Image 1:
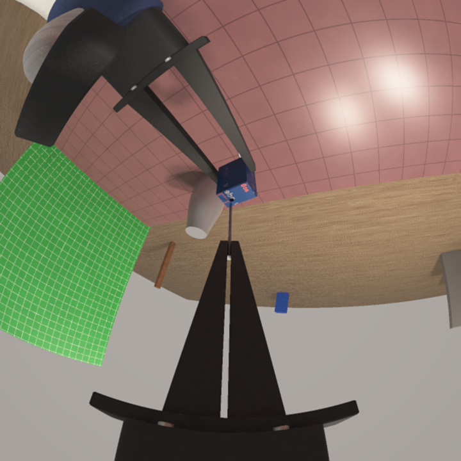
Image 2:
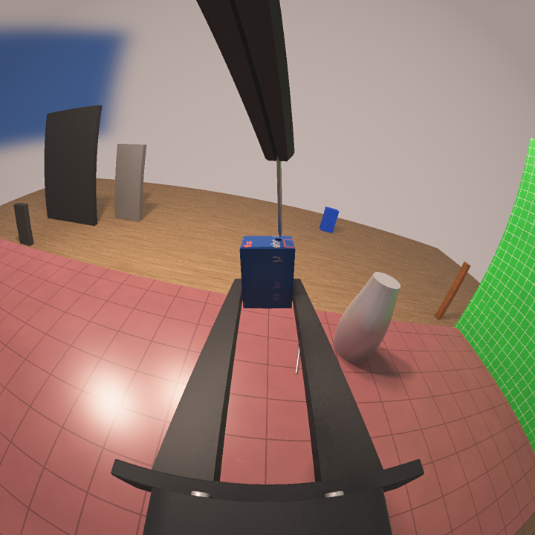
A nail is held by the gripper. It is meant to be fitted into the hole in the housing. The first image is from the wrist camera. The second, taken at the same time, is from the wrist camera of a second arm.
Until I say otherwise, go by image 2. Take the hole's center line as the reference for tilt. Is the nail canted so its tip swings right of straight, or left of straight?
Right

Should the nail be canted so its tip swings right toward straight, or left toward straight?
Left

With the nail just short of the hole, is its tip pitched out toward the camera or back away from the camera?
Back away from the camera

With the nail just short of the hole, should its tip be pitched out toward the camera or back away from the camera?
Out toward the camera
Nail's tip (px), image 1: (230, 201)
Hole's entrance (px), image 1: (231, 200)
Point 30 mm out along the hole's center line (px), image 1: (231, 226)
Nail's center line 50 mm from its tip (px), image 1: (229, 246)
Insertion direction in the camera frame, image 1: [0.02, -0.80, 0.60]
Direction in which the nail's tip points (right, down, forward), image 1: [0.02, -0.76, 0.66]
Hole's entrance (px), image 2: (278, 239)
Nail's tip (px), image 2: (280, 237)
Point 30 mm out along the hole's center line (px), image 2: (278, 190)
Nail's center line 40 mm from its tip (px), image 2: (279, 170)
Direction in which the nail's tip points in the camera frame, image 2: [0.03, 0.86, 0.51]
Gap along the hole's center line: 1.2 mm
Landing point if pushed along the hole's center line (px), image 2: (280, 239)
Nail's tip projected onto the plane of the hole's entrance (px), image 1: (230, 200)

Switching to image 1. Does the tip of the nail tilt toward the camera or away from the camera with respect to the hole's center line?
Away

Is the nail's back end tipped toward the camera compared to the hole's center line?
Yes
